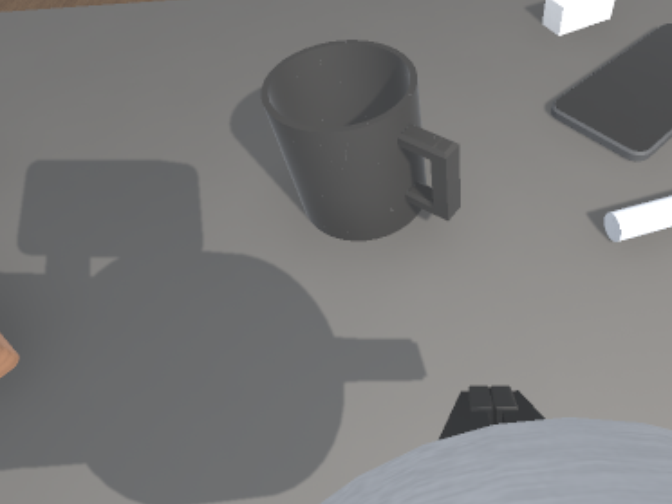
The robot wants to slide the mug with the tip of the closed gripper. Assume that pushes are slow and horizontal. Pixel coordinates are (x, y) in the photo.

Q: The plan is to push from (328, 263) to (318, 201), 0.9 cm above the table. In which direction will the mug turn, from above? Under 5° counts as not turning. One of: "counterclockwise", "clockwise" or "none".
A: clockwise
